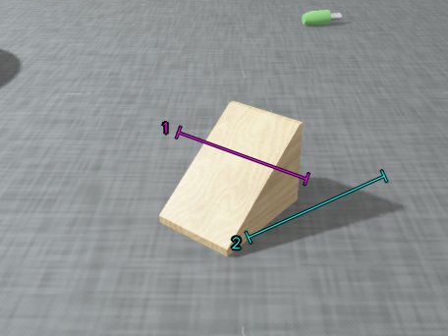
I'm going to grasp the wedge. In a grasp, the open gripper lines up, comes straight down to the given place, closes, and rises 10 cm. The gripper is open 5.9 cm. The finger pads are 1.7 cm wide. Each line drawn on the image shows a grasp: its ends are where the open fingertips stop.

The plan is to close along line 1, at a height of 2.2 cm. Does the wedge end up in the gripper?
Yes.
